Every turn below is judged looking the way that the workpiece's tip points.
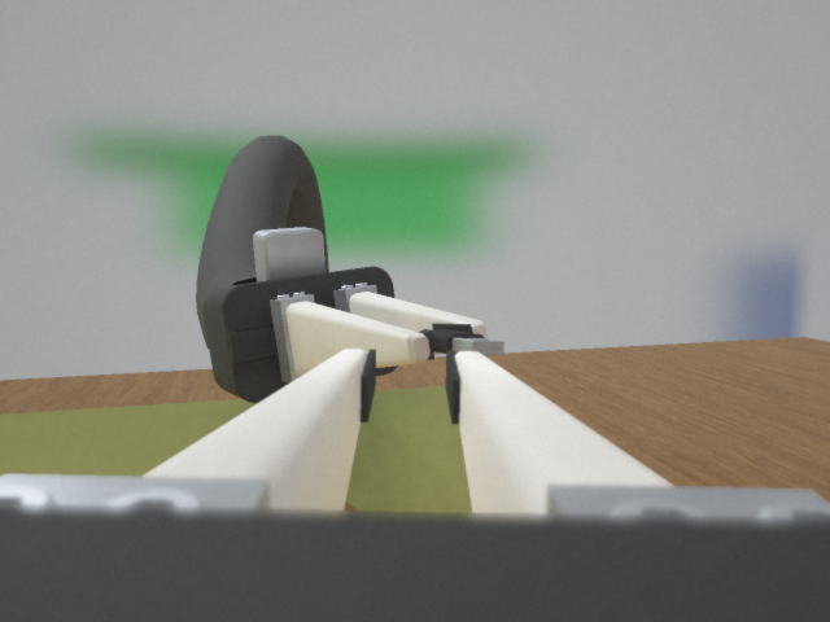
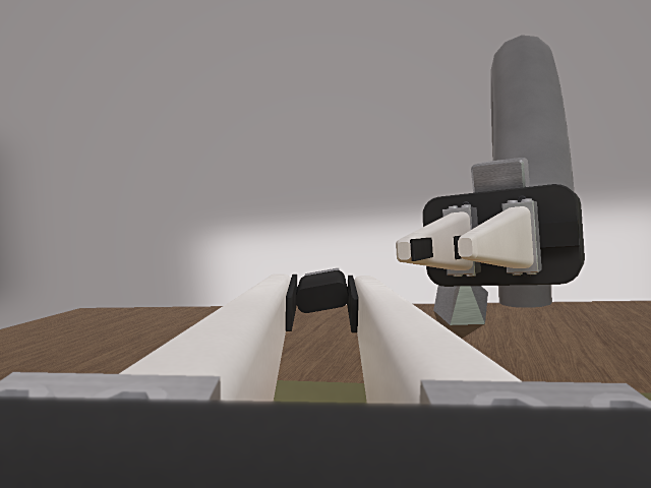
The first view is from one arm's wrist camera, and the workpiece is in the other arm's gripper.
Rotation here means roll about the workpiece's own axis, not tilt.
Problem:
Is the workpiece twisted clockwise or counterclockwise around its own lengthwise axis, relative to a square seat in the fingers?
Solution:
Counterclockwise
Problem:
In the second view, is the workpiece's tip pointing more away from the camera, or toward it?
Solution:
Away
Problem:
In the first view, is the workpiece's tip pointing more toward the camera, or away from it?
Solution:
Toward
